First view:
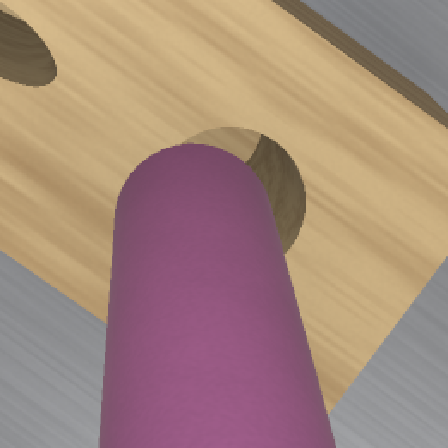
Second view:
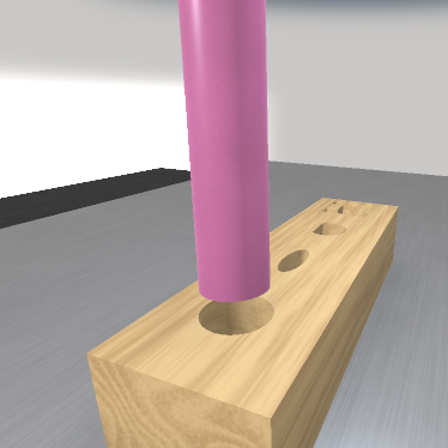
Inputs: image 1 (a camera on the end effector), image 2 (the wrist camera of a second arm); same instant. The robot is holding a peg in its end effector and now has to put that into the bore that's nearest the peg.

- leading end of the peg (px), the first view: [193, 221]
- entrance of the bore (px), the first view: [228, 203]
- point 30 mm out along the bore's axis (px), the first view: [258, 288]
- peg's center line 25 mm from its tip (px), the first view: [200, 293]
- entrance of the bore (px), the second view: [237, 312]
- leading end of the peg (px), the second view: [235, 286]
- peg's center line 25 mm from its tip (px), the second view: [232, 220]
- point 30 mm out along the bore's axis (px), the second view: [233, 234]
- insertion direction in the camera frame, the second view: [-0.02, 0.95, 0.33]
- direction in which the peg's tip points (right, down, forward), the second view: [-0.01, 0.97, 0.26]
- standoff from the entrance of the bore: 0.71 cm
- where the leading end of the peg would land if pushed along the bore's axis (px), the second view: [236, 303]
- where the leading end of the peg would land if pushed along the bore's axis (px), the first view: [188, 203]

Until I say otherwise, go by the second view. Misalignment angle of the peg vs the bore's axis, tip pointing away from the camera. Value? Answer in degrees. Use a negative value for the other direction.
-4.2

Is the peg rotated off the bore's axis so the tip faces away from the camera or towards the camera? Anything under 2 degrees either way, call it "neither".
towards

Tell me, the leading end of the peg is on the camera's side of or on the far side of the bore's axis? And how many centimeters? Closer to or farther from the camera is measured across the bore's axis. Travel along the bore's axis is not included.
0.68 cm to the far side

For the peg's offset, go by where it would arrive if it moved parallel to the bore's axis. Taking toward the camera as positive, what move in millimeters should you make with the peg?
6.8 mm

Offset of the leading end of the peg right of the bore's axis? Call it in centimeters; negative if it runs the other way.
-0.02

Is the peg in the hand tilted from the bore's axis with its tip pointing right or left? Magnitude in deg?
0.4 degrees left

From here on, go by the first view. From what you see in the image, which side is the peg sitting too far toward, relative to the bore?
The left

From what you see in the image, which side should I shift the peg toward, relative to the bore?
The right

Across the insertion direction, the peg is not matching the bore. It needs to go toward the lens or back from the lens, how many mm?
Back from the lens, 2.1 mm.
